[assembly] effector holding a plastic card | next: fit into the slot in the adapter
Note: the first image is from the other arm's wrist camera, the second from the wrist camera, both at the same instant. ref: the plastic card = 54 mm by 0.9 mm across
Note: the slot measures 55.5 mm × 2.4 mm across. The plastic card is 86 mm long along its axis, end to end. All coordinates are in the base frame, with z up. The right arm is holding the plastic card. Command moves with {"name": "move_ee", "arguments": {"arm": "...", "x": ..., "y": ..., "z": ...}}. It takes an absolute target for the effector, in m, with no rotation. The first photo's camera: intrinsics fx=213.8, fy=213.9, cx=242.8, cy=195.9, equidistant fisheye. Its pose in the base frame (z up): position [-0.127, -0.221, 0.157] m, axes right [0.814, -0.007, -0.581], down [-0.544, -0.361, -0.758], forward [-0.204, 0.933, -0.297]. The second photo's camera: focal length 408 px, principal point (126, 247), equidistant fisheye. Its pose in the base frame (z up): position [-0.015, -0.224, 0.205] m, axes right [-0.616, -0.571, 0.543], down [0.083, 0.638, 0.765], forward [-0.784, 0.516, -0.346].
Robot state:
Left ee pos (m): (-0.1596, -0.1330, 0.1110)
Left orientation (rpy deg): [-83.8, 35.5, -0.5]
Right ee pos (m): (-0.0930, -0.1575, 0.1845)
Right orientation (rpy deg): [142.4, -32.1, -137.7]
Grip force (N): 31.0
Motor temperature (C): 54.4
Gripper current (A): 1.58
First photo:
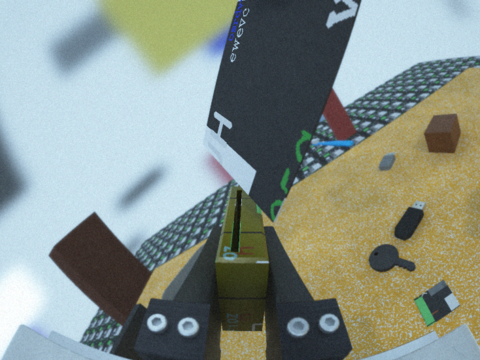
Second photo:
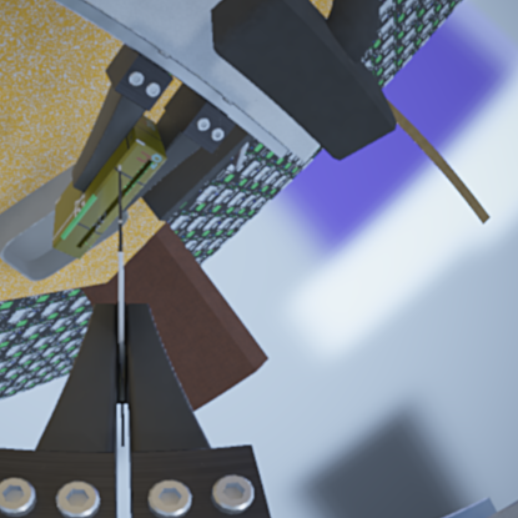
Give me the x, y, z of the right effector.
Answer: (-0.0930, -0.1575, 0.1845)
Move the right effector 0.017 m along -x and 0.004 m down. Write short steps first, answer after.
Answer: Now at (-0.0930, -0.1575, 0.1845)
Move by (-0.0170, 0.0000, -0.0040)
x: -0.0930 - 0.0170 = -0.1100
y: -0.1575 + 0.0000 = -0.1575
z: 0.1845 - 0.0040 = 0.1805
=> {"name": "move_ee", "arguments": {"arm": "right", "x": -0.1100, "y": -0.1575, "z": 0.1805}}
